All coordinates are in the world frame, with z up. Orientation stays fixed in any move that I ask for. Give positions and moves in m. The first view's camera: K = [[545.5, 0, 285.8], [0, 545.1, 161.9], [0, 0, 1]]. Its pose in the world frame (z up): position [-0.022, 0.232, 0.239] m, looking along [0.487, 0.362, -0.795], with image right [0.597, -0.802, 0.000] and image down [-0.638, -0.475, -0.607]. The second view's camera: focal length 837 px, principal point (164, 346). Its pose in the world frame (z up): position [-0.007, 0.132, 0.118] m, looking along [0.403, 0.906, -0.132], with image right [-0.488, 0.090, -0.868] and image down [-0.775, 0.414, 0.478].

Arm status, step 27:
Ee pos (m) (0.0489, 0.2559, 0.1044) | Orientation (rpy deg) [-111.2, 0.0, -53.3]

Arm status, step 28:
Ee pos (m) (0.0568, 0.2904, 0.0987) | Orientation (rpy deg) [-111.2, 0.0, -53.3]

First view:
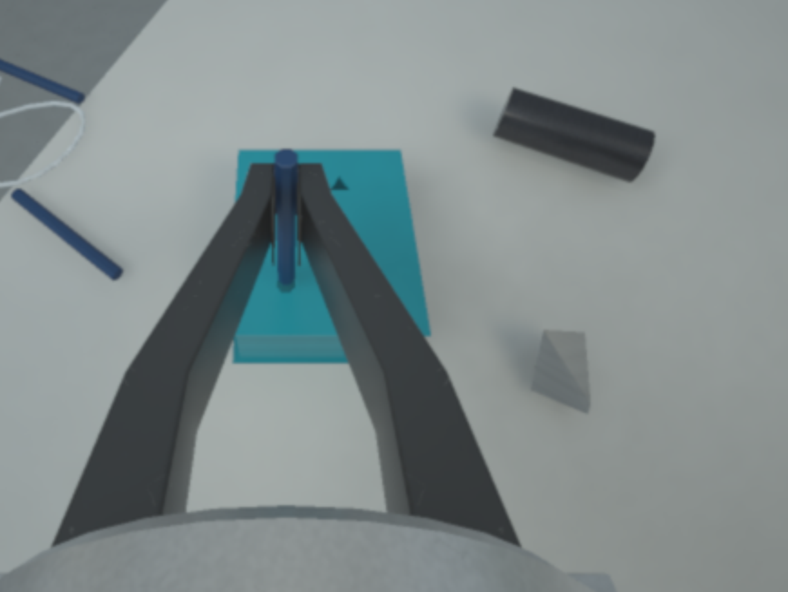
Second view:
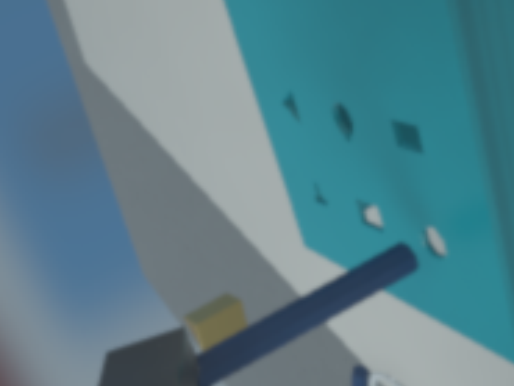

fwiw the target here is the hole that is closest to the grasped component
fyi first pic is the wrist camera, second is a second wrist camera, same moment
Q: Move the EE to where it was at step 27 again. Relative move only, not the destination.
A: (-0.0079, -0.0345, 0.0057)
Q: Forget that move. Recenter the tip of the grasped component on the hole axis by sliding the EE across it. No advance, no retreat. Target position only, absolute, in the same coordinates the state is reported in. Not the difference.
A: (0.0568, 0.2904, 0.0987)
